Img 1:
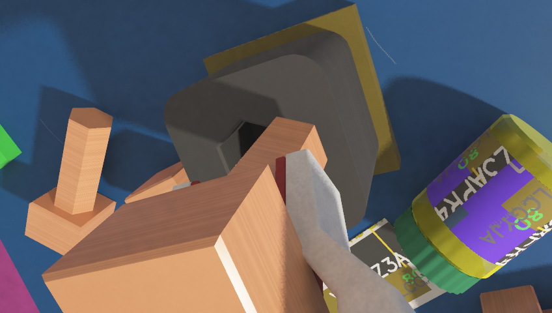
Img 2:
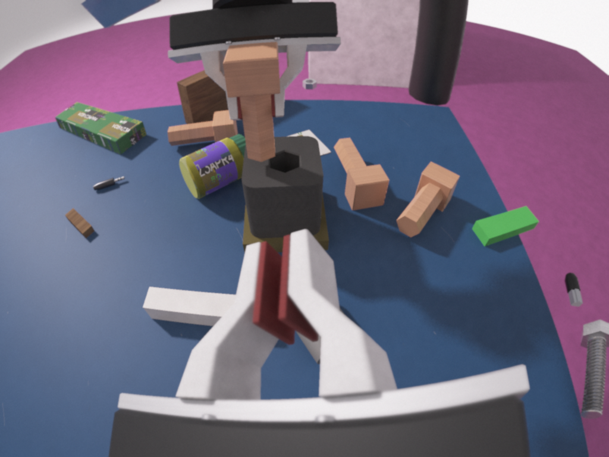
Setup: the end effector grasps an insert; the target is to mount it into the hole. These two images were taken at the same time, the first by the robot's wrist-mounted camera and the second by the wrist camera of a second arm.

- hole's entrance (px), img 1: (255, 157)
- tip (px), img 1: (290, 151)
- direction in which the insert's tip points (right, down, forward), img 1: [0.25, -0.38, 0.89]
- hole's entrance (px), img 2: (284, 160)
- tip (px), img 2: (261, 152)
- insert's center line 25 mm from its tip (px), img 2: (258, 125)
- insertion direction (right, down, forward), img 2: [-0.01, 0.65, 0.76]
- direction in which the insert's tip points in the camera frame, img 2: [0.00, 0.66, 0.75]
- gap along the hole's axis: 11.4 mm
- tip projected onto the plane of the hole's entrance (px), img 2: (262, 163)
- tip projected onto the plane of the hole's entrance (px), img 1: (298, 139)
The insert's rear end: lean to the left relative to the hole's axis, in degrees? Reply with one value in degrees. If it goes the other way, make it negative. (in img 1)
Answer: -1
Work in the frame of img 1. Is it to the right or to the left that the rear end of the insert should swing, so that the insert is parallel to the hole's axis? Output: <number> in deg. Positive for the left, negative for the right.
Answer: +1
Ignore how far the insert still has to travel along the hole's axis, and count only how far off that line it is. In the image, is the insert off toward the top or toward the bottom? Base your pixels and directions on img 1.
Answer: Top
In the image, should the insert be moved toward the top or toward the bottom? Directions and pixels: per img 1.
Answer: Bottom
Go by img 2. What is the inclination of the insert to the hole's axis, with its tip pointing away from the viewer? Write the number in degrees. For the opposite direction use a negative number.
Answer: -1
